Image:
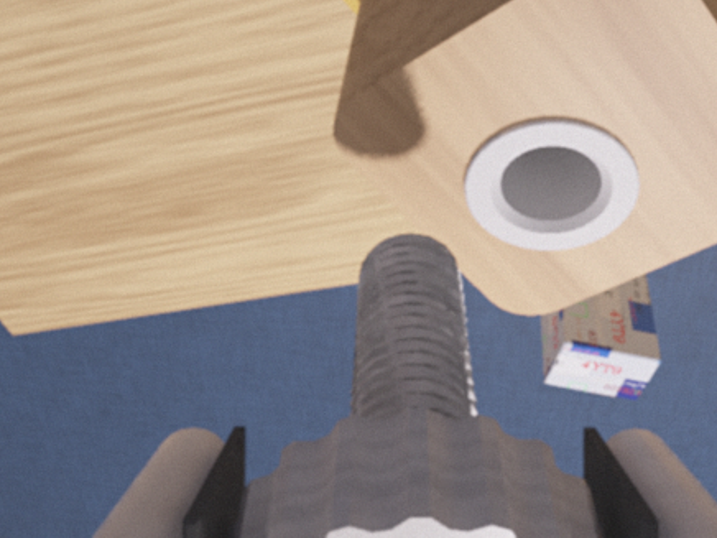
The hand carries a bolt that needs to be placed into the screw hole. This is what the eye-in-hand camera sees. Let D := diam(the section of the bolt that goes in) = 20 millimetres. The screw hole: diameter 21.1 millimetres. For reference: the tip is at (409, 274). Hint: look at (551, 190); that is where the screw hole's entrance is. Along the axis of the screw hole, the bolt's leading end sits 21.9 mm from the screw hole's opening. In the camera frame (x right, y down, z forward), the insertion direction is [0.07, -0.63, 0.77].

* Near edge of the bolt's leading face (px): (407, 234)
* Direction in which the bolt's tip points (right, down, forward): [-0.01, -0.42, 0.91]
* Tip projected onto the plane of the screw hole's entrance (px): (417, 197)
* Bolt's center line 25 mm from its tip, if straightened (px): (399, 382)
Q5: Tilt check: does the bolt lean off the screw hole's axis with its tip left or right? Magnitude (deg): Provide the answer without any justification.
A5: 5° left
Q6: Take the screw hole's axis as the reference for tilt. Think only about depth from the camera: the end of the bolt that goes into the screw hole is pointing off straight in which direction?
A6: Away from the camera
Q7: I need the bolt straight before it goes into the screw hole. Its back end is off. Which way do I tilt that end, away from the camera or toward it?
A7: Away from the camera.
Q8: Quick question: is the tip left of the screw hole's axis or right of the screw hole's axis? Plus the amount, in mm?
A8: 28 mm left
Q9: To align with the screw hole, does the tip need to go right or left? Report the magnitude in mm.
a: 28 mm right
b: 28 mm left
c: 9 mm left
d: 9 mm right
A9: a
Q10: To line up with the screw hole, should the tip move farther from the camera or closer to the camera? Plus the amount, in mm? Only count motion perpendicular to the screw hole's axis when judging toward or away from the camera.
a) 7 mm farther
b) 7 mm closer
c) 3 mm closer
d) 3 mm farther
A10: c
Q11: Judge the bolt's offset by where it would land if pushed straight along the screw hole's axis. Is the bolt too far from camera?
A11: Yes
